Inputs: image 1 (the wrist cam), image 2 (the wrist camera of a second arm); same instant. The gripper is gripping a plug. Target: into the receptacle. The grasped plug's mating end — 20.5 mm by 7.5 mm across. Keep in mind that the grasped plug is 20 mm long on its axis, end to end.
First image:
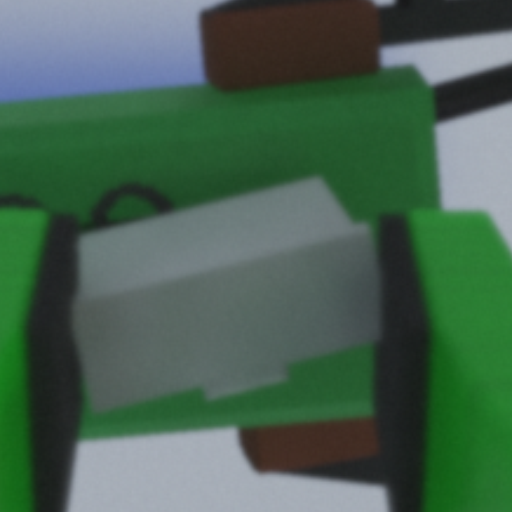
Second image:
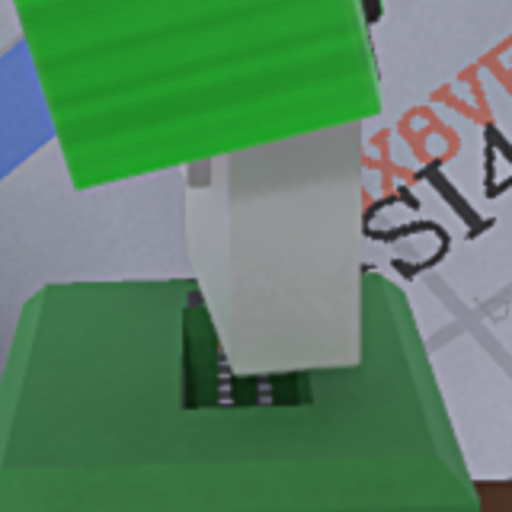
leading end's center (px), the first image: (209, 248)
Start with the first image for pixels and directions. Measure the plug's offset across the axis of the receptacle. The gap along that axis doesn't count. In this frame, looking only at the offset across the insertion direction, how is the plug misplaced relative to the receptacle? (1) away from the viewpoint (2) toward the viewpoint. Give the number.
2
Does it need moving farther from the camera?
Yes.
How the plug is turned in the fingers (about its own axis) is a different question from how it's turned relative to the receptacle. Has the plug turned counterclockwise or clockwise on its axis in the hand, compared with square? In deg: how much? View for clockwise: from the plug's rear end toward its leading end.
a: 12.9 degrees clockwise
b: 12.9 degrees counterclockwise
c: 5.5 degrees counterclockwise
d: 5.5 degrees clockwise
b
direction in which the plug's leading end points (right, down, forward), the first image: [-0.09, -0.07, 0.99]
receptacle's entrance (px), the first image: (197, 258)
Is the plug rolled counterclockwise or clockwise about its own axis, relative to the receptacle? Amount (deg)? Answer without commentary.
counterclockwise, 7.6 degrees
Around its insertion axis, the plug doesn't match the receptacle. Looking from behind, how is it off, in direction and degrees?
Counter-clockwise by 7.6°
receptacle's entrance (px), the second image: (243, 352)
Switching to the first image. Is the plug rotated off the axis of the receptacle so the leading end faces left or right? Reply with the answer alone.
left
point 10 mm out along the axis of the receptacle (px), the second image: (239, 199)
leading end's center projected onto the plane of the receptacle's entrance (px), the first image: (210, 238)
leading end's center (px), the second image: (267, 308)
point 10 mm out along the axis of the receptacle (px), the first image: (195, 292)
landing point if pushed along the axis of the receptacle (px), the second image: (268, 358)
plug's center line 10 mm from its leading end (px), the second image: (265, 155)
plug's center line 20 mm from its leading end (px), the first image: (232, 320)
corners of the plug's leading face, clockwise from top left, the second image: (187, 257), (296, 249), (359, 367), (233, 378)
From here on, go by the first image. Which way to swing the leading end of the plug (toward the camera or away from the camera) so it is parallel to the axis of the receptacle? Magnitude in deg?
toward, 0.9 degrees
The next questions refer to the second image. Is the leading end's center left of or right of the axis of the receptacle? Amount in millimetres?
right, 2 mm
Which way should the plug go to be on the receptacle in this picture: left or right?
left
